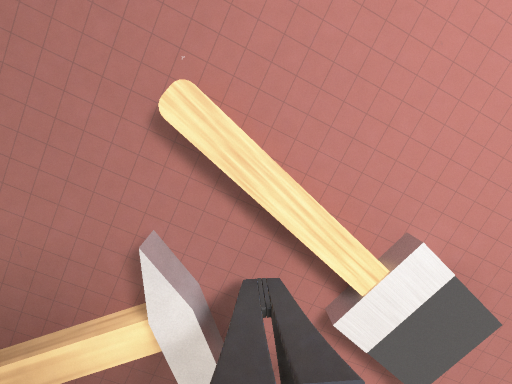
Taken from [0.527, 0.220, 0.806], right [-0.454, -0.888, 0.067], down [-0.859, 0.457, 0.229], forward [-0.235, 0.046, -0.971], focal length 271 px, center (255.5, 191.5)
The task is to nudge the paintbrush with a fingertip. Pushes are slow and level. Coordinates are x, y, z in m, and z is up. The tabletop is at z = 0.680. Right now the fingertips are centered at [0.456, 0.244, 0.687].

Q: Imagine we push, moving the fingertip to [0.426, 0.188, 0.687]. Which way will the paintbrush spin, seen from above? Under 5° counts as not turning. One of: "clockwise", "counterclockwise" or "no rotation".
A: no rotation

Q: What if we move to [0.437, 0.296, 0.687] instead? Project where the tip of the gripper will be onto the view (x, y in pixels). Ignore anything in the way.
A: [189, 354]

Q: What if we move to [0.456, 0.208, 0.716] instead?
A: [351, 281]

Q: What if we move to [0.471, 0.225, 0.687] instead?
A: [282, 240]
